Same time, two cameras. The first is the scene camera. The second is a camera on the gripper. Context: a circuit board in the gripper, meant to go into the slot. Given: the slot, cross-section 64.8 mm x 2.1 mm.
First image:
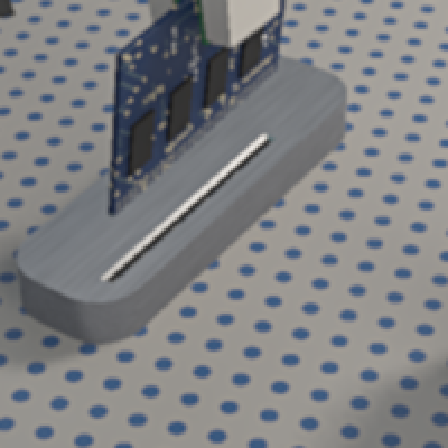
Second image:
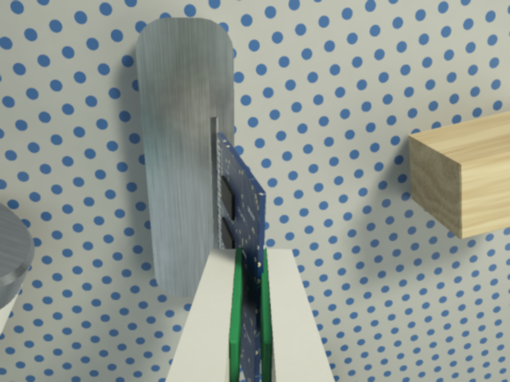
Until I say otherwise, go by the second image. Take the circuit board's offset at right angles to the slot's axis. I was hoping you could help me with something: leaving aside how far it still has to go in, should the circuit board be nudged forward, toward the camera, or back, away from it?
back
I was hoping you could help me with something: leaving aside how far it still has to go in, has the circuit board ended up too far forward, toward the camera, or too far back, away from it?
forward
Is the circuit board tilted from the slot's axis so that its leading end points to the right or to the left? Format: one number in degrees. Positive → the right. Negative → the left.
-8
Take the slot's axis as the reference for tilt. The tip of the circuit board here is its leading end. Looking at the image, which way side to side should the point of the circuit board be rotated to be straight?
Right
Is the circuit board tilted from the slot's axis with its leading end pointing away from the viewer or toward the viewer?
Toward
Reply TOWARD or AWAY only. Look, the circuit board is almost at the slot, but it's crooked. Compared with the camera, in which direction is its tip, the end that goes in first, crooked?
TOWARD
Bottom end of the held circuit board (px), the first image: [196, 139]
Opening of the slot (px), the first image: [192, 205]
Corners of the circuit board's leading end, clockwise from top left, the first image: [110, 211], [268, 70], [274, 72], [116, 215]
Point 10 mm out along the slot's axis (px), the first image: [191, 171]
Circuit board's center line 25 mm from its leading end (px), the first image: [204, 56]
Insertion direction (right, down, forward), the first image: [0.00, 0.80, 0.60]
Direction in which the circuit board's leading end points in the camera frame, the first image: [-0.09, 0.72, 0.69]
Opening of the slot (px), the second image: [215, 202]
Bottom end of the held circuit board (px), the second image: [220, 223]
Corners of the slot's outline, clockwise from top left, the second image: [210, 120], [216, 120], [219, 273], [214, 274]
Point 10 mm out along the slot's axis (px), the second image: [216, 213]
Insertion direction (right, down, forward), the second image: [-0.13, -0.37, 0.92]
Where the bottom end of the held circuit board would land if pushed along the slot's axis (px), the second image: [217, 200]
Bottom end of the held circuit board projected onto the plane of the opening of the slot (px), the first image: [198, 204]
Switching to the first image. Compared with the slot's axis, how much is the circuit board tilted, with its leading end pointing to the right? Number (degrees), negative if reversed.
-5
